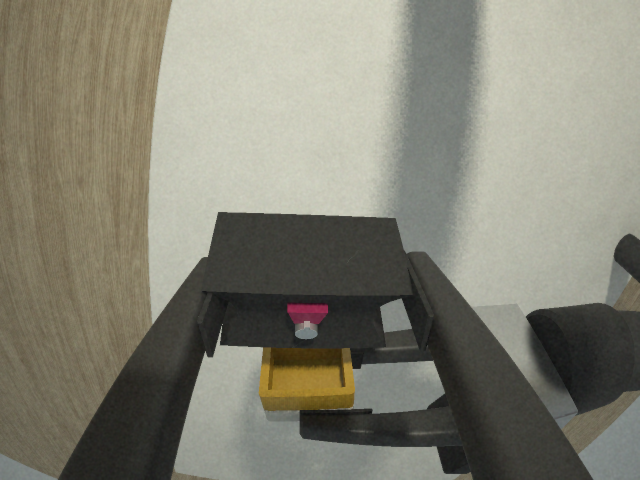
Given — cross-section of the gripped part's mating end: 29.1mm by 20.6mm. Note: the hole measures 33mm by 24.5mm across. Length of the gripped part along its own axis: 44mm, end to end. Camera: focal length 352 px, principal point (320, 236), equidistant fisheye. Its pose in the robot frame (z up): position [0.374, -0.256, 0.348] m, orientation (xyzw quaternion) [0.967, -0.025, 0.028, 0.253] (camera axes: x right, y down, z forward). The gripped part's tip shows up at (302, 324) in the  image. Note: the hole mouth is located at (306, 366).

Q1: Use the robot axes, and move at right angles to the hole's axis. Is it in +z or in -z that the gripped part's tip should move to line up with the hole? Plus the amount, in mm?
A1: 0.0 mm

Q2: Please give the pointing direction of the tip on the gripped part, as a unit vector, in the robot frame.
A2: [-0.10, -0.95, -0.31]

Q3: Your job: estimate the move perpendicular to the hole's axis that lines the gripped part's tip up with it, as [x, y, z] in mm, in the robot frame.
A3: [0.0, 0.0, 0.0]

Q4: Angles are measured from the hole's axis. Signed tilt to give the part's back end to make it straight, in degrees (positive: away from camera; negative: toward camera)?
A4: +16°

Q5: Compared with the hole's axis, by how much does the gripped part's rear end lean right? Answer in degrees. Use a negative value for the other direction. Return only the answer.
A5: 5

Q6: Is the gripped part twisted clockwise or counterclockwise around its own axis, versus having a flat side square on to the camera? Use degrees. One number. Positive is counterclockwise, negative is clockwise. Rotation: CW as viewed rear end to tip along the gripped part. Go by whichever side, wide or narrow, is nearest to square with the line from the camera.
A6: 5

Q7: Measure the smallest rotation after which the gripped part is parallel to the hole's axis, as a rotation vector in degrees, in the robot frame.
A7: [-15, 0, 6]
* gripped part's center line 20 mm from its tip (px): (304, 296)
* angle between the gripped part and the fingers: 70°
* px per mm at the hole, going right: 2.3
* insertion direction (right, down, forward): [0.03, 0.85, 0.53]
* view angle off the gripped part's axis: 29°
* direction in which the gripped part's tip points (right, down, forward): [-0.09, 0.68, 0.73]
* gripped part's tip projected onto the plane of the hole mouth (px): (306, 366)
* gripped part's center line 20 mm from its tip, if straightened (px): (298, 285)
